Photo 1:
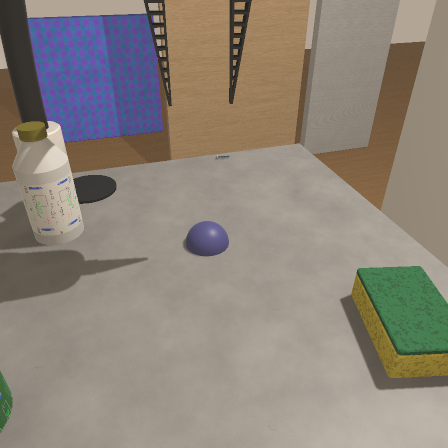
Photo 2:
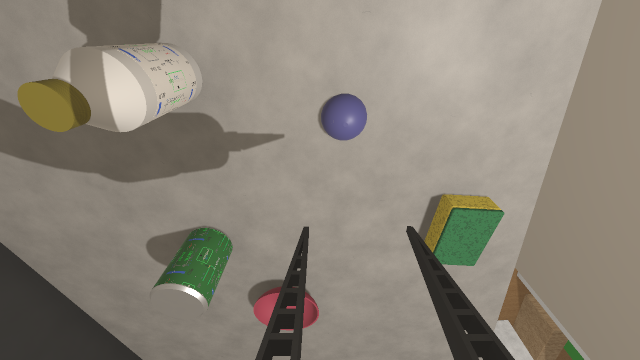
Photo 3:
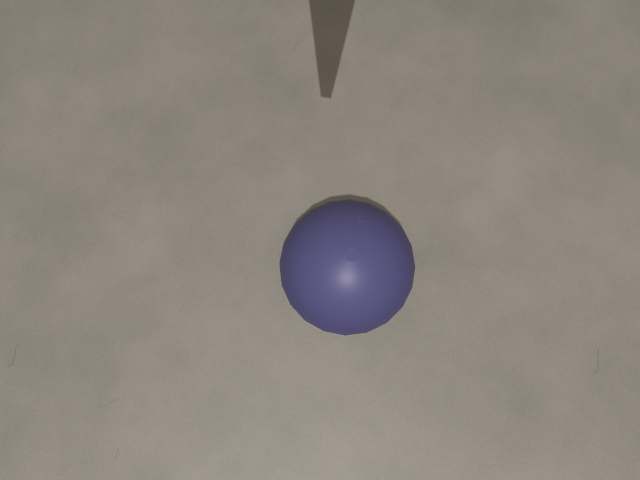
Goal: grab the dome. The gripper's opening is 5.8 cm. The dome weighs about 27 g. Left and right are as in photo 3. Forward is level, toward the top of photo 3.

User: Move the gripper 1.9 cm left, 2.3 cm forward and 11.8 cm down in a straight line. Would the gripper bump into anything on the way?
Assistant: No.
